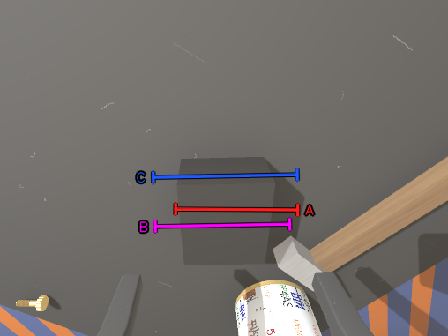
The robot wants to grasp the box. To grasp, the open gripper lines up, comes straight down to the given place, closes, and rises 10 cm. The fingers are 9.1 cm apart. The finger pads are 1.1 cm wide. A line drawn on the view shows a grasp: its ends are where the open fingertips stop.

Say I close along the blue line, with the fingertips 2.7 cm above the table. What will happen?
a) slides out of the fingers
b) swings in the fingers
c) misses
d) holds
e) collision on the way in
d
